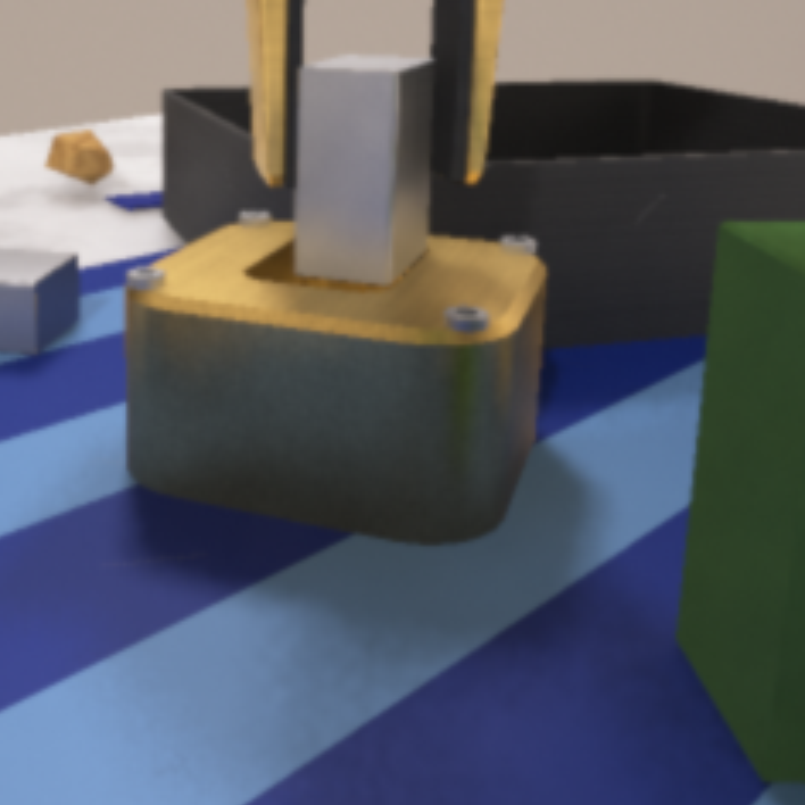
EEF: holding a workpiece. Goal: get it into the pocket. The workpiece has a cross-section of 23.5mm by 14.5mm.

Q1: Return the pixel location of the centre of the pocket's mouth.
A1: [340, 260]
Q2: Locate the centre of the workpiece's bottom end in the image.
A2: [363, 261]
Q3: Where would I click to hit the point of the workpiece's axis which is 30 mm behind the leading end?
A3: [370, 63]
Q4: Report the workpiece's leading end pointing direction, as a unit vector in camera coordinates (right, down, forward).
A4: [-0.01, 0.98, 0.22]
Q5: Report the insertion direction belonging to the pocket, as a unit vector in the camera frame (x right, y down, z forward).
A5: [-0.01, 0.98, 0.22]
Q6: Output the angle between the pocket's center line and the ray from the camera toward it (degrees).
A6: 75°
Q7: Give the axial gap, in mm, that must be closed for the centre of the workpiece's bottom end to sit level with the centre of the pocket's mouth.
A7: 0 mm
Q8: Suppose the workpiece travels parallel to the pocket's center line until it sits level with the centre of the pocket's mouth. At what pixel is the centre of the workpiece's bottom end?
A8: [363, 262]
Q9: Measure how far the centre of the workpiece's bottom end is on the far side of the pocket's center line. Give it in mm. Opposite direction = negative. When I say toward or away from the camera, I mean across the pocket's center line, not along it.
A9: -1
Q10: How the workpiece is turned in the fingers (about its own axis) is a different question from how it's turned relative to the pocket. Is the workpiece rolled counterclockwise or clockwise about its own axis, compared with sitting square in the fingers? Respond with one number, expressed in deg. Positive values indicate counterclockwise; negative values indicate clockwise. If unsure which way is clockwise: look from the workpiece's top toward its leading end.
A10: -30
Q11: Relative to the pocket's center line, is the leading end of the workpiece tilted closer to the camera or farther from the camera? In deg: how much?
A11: 0°
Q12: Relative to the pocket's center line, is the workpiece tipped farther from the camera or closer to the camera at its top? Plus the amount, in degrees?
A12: 0°
